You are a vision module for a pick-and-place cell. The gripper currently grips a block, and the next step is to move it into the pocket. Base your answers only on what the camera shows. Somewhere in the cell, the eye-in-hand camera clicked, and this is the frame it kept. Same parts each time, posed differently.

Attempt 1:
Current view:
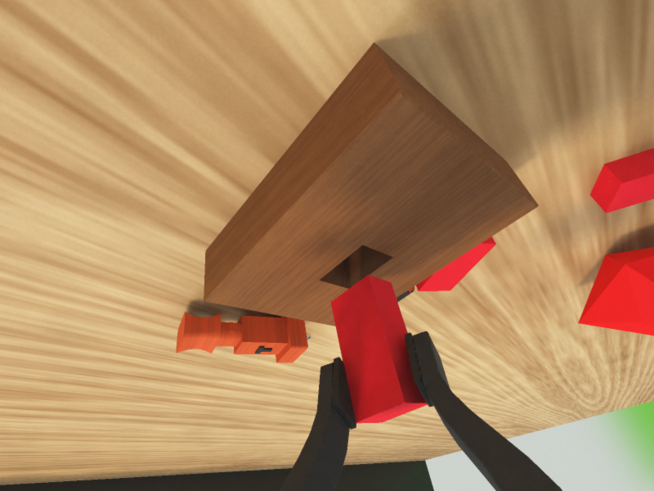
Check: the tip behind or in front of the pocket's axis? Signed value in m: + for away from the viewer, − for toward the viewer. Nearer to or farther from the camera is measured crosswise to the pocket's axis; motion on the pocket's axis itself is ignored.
-0.0005

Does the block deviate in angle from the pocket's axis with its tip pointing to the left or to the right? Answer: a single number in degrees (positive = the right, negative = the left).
0

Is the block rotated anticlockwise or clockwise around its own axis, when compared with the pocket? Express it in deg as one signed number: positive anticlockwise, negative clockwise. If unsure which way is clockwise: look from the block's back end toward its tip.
0

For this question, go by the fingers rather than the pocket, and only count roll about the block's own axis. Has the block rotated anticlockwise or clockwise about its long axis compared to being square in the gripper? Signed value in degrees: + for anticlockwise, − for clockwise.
25

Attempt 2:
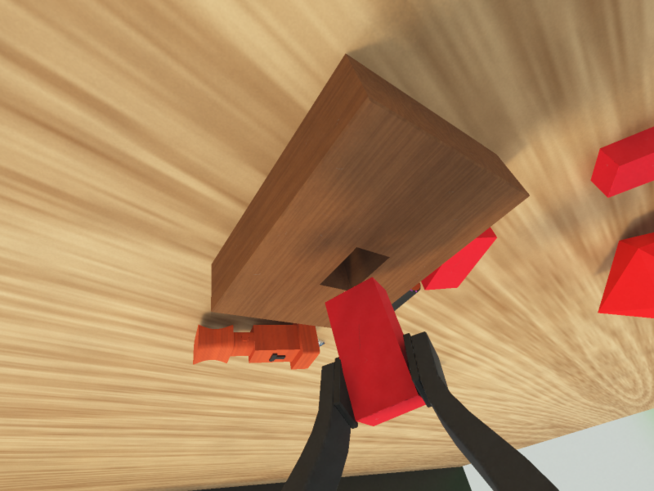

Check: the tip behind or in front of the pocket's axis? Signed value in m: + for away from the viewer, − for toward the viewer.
-0.0014

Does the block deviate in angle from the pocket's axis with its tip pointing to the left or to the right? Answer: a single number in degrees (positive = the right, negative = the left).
-2

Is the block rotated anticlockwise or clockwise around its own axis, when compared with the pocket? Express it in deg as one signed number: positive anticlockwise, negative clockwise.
-25

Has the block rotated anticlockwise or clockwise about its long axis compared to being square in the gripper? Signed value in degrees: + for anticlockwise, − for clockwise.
5

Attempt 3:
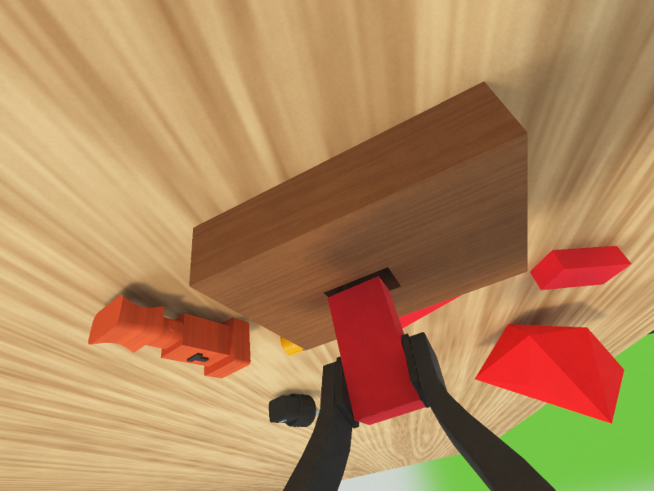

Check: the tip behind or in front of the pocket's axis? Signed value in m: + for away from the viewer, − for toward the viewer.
0.0006

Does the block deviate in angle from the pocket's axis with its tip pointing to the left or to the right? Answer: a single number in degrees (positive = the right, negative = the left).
-1

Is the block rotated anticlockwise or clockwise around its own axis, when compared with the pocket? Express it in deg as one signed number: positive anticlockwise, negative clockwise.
0

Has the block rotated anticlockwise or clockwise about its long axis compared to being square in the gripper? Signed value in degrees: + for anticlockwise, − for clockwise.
0

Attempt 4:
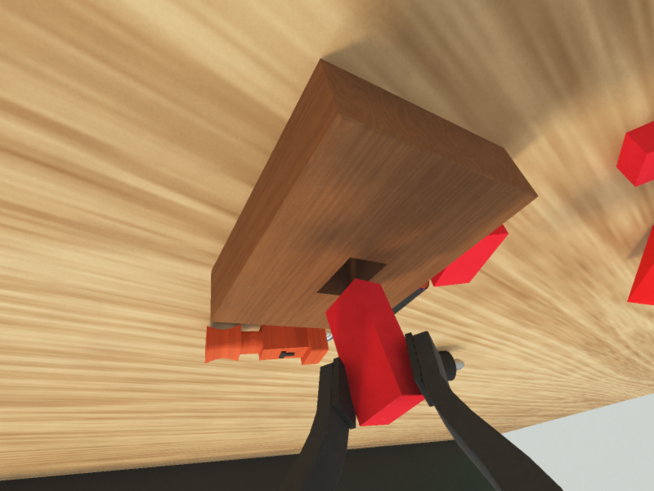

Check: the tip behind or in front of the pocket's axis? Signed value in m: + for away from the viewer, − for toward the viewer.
0.0015

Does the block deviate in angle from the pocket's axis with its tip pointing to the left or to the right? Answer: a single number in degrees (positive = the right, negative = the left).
-6

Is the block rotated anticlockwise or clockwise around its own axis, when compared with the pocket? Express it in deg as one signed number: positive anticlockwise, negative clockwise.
-5

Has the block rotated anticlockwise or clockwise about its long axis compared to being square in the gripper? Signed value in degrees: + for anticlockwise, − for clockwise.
31

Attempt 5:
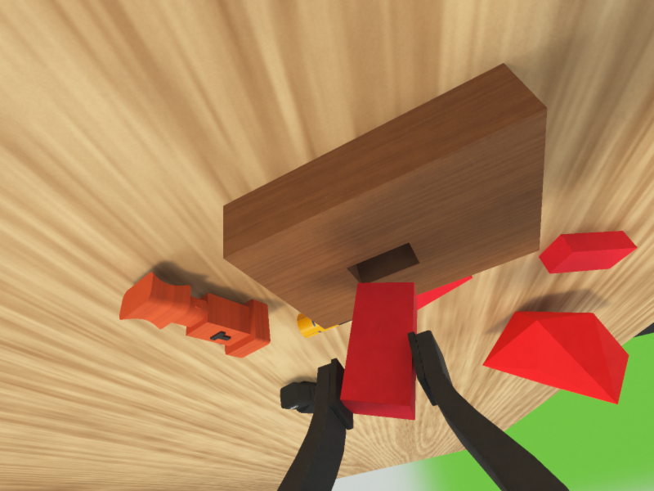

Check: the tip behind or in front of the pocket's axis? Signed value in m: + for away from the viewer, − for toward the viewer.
0.0003

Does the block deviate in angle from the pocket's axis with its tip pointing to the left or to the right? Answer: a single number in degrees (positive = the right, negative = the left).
18

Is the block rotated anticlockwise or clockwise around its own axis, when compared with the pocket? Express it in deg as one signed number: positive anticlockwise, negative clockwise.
-10

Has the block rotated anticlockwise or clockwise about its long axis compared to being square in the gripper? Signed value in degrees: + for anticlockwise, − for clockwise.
-12

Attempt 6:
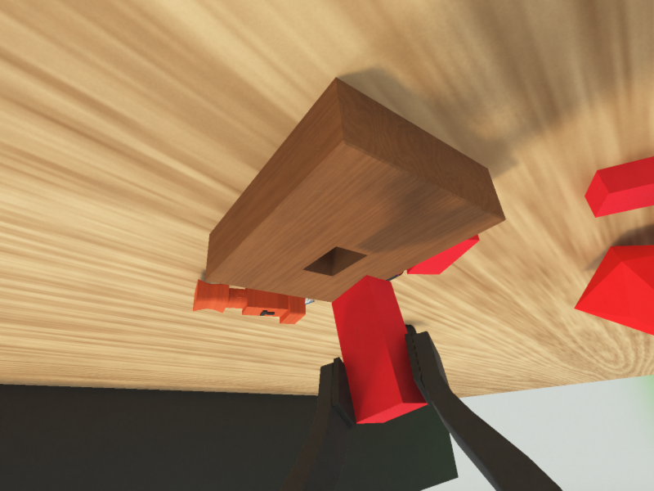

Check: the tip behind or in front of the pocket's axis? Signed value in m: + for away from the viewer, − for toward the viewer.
-0.0146

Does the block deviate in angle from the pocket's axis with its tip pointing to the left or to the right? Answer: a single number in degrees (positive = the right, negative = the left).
-7

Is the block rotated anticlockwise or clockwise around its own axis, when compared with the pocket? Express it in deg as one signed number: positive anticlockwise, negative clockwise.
-2

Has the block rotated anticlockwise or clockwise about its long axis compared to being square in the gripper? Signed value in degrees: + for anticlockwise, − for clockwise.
28
